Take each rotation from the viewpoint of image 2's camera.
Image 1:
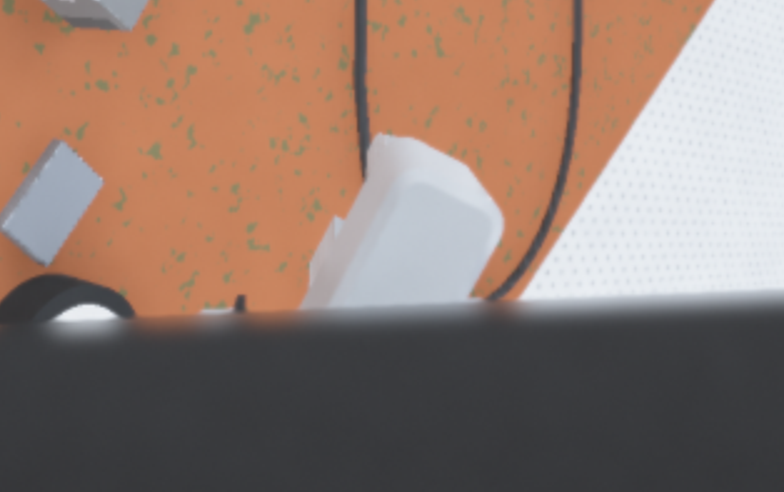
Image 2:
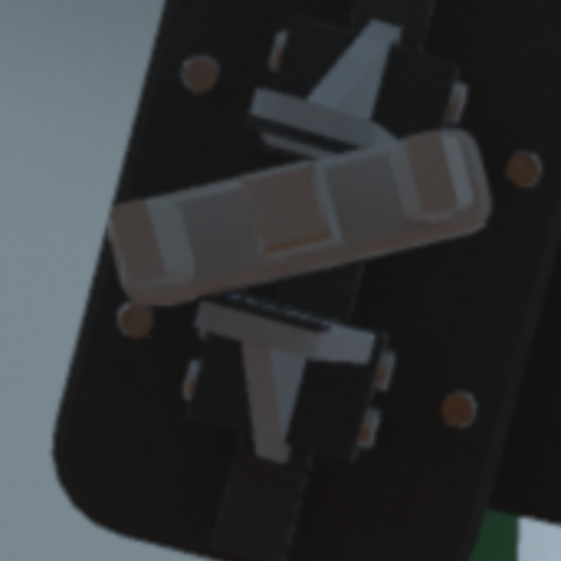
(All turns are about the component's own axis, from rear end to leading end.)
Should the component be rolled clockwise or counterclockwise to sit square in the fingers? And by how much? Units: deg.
30 degrees clockwise
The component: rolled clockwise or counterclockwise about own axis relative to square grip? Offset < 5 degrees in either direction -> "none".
counterclockwise
